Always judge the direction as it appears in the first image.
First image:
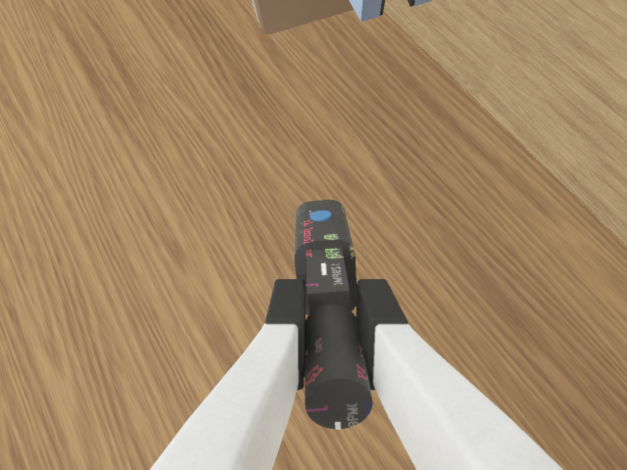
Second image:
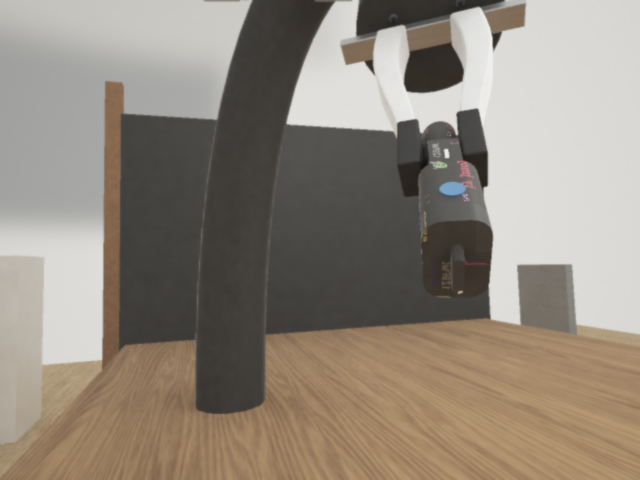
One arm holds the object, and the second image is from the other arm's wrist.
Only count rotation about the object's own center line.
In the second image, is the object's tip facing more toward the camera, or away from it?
toward

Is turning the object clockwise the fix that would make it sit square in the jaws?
yes
